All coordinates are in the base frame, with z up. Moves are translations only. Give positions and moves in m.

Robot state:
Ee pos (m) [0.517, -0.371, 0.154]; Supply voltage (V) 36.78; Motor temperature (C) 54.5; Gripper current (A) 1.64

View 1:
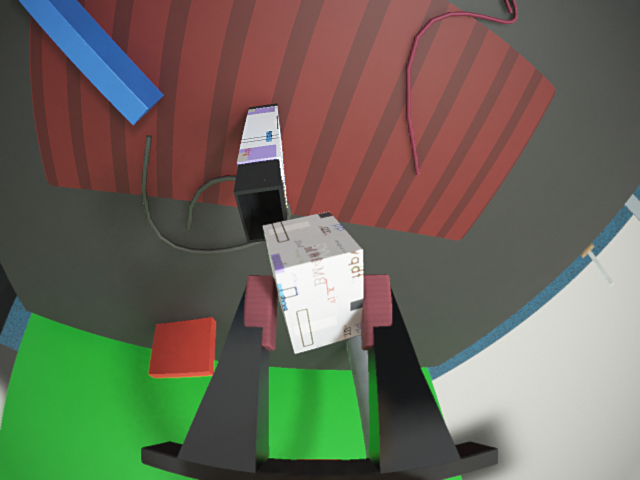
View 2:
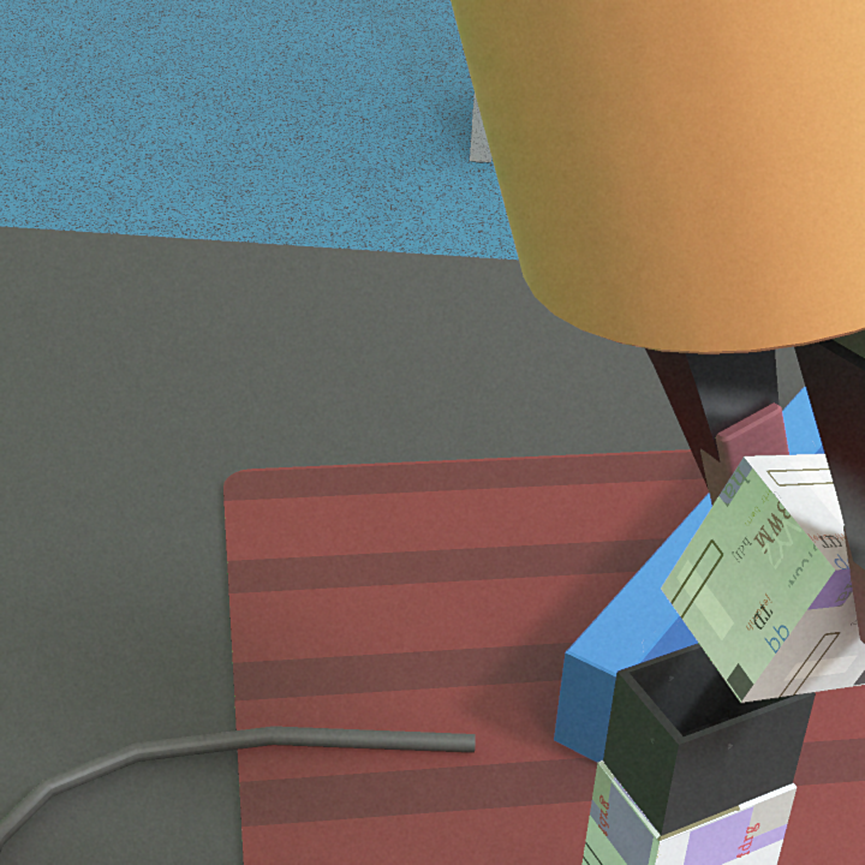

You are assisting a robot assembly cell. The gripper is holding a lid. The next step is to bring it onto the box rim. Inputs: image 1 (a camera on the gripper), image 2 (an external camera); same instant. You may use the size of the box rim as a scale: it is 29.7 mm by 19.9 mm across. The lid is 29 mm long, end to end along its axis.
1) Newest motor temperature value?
54.5 C
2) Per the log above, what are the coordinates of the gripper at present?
[0.517, -0.371, 0.154]
